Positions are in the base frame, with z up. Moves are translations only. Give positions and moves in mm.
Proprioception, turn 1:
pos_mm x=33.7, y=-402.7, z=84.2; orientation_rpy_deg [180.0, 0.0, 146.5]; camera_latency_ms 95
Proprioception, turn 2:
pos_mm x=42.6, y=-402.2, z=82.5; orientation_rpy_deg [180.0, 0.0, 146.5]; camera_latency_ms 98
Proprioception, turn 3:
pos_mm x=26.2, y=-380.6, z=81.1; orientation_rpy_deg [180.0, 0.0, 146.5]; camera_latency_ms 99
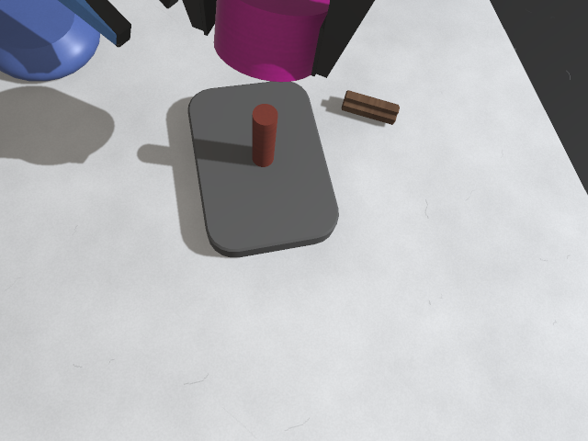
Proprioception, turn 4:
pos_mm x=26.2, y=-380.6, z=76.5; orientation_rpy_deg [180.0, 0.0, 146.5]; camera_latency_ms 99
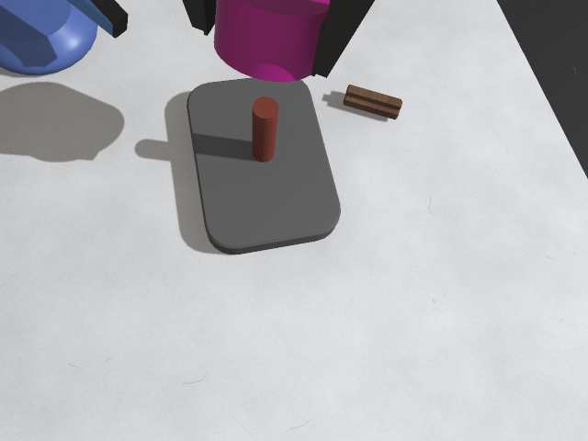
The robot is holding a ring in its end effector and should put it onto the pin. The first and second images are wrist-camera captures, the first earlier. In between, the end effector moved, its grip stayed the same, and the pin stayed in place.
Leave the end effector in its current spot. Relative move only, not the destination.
x=0.0, y=0.0, z=0.0

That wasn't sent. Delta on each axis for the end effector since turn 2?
x=-16.4, y=21.6, z=-6.0
